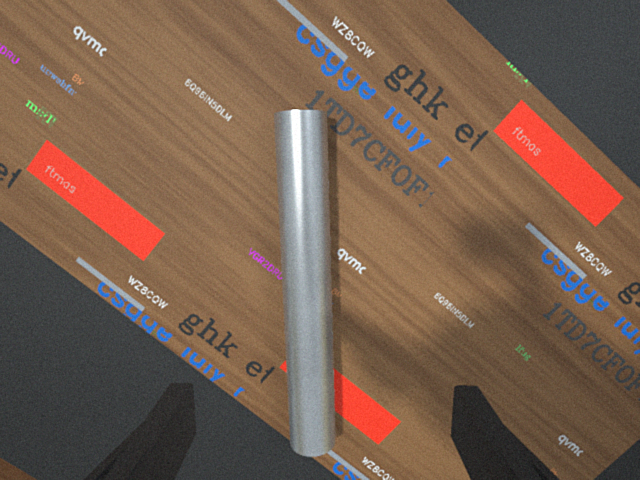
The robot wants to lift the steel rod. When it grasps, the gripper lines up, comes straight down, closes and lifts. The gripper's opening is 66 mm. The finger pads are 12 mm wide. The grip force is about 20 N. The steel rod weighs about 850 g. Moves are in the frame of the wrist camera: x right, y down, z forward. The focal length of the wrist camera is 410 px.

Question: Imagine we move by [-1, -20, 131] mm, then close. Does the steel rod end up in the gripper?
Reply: Yes
